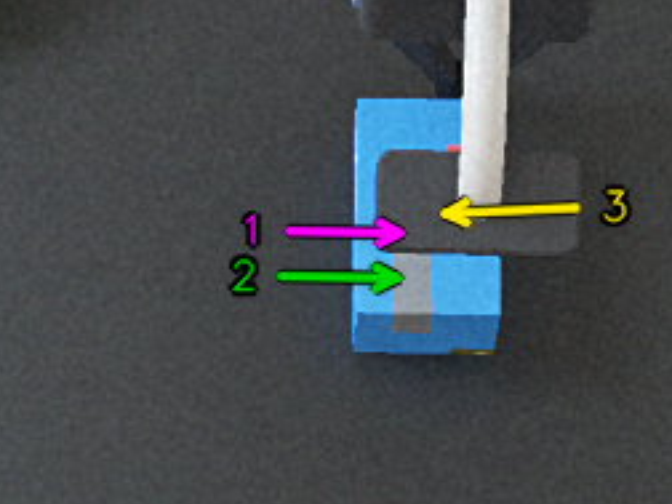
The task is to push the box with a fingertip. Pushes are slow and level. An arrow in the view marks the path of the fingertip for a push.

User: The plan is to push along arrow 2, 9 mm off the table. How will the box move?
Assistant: It slides, and turns counterclockwise by about 25° (seen from above).
